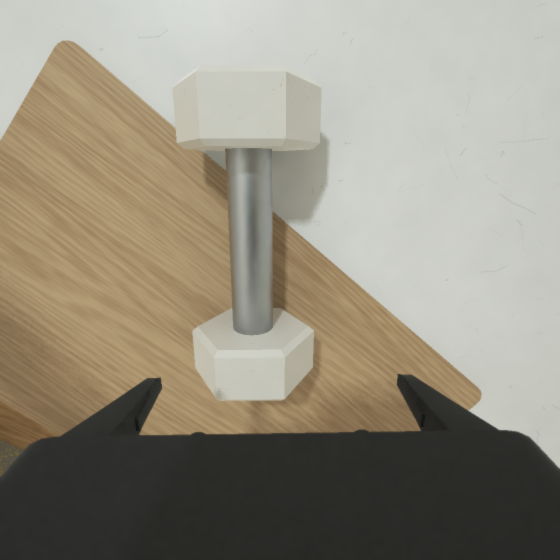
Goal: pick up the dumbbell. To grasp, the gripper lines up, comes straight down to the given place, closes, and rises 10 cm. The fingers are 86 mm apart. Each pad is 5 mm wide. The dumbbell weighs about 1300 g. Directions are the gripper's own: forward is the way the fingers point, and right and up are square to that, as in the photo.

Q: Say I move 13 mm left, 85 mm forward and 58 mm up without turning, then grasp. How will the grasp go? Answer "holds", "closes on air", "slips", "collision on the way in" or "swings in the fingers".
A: swings in the fingers

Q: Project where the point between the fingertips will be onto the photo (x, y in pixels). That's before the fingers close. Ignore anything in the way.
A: (253, 198)

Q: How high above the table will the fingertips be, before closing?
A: 29 mm

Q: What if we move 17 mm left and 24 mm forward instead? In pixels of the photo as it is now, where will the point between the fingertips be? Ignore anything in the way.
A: (240, 349)

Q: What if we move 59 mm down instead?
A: (281, 503)

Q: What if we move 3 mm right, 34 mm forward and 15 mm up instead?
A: (284, 307)

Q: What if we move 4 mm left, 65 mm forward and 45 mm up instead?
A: (270, 227)
